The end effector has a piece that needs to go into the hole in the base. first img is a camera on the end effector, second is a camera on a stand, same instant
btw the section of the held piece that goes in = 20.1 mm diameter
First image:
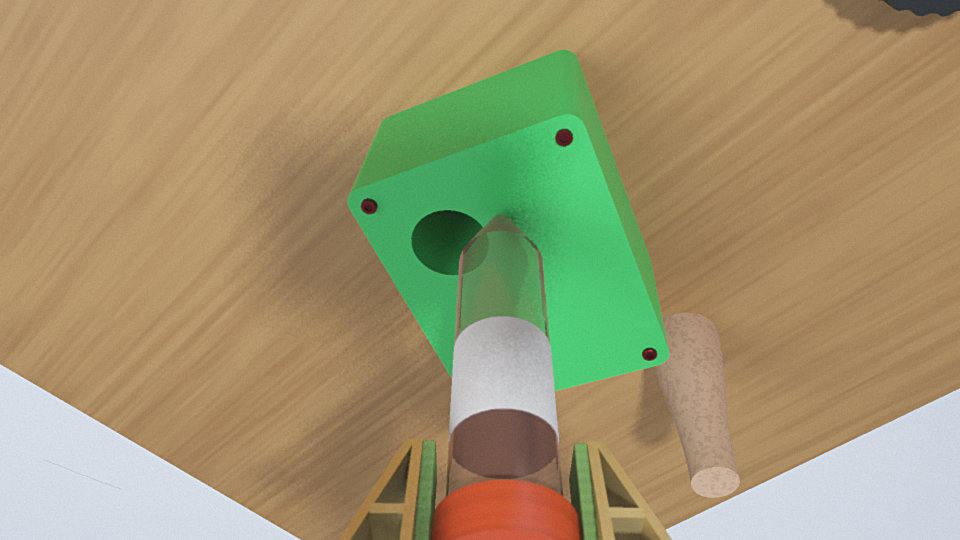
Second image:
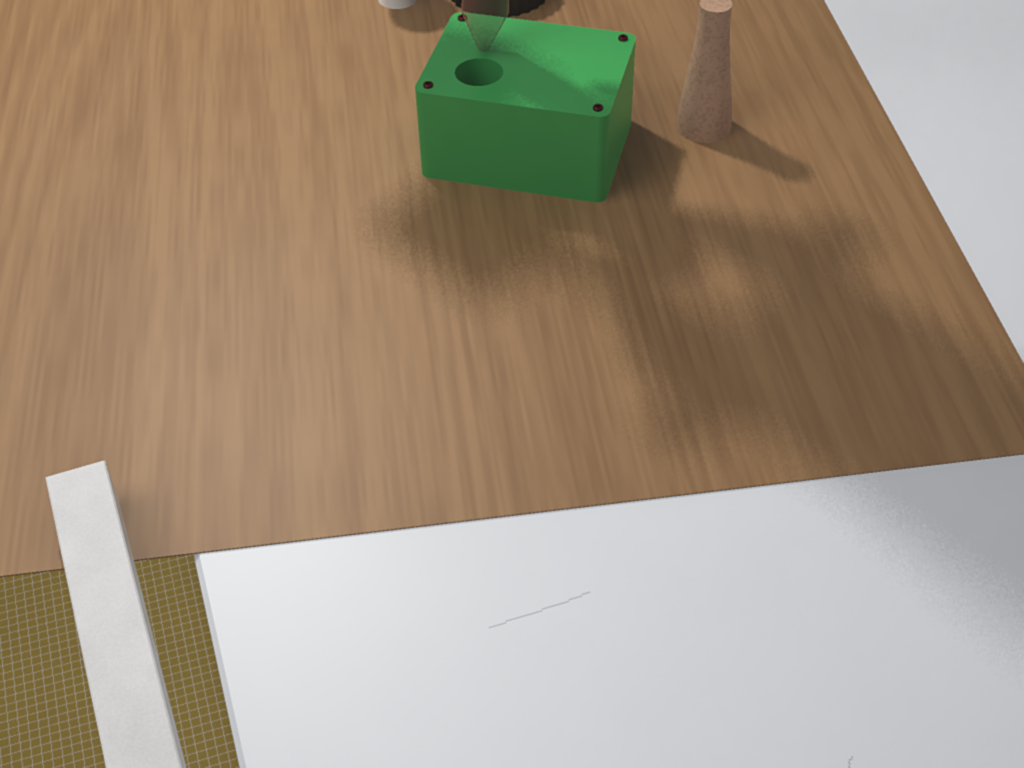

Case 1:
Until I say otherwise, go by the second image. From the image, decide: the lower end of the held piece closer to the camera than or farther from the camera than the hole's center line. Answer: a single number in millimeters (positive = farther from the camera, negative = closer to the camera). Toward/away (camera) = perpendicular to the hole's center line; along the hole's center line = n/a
16
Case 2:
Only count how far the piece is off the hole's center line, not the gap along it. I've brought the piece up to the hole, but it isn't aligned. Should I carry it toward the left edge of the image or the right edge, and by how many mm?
The left edge, 2 mm
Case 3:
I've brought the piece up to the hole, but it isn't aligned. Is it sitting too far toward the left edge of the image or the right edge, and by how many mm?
The right edge, 2 mm
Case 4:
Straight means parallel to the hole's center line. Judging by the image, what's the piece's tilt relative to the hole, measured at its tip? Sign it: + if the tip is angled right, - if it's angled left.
-4°
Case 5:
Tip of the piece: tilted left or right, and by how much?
Left by 4°
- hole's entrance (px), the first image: x=450, y=243
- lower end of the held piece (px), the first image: x=500, y=222
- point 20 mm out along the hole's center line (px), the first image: x=441, y=288
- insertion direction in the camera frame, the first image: [0.07, -0.58, 0.81]
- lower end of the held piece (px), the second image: x=483, y=48
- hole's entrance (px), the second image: x=479, y=72
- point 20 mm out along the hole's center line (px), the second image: x=477, y=31
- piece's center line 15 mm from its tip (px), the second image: x=484, y=17
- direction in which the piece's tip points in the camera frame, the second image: [-0.05, 0.70, 0.71]
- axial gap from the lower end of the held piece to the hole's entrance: 2 mm
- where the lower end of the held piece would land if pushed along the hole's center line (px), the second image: x=483, y=51
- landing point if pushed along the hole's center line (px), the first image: x=500, y=219
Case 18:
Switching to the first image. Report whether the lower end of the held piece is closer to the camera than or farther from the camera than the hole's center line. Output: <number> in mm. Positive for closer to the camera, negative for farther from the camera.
10
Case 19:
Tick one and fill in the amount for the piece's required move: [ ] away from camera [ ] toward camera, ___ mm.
Away from camera, 10 mm
